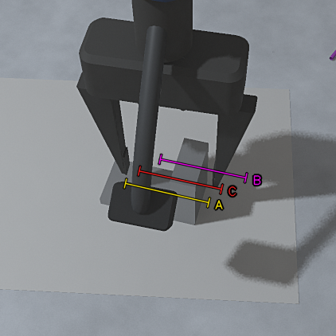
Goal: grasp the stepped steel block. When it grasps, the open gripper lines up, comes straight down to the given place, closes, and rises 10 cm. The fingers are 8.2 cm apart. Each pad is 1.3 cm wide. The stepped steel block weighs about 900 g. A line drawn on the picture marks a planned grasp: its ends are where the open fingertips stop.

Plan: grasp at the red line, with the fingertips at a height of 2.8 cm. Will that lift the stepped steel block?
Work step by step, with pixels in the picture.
Open fingertips: [139, 171] and [221, 189]
Way in: clear.
The fingers overlap it by 4.2 cm from their tips.
Width at the pads: 2.3 cm
Once gripped, the pads press on it head-on.
Weight: about 900 g
Center of mass: [175, 184], 1.5 cm horizontally from the middle of where it's gripped
The pads can hold that.
Answer: Yes.
